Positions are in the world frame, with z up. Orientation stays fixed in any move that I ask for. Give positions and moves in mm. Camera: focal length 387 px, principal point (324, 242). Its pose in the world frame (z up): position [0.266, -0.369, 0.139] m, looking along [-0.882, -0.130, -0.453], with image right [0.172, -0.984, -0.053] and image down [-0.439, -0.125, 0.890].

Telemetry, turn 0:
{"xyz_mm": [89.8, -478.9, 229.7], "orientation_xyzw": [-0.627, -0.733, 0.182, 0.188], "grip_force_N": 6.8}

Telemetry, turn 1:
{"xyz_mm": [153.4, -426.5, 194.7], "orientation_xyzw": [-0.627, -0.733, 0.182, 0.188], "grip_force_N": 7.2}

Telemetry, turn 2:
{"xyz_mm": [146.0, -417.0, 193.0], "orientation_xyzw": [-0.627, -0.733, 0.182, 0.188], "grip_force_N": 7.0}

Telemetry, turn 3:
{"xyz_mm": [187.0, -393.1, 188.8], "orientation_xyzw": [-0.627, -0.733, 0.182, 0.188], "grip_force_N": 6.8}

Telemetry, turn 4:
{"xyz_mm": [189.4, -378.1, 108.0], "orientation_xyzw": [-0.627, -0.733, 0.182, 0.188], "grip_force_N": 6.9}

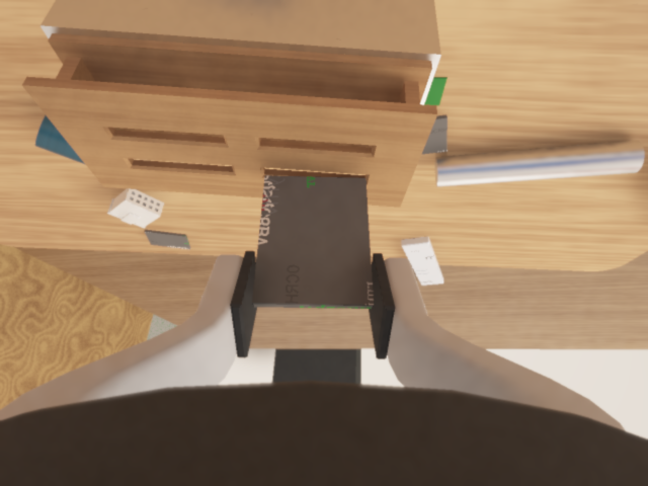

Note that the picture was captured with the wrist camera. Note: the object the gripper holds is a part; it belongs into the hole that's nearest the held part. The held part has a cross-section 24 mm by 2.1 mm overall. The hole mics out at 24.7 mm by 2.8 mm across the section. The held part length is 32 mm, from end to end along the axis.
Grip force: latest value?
6.9 N
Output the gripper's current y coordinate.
-378.1 mm
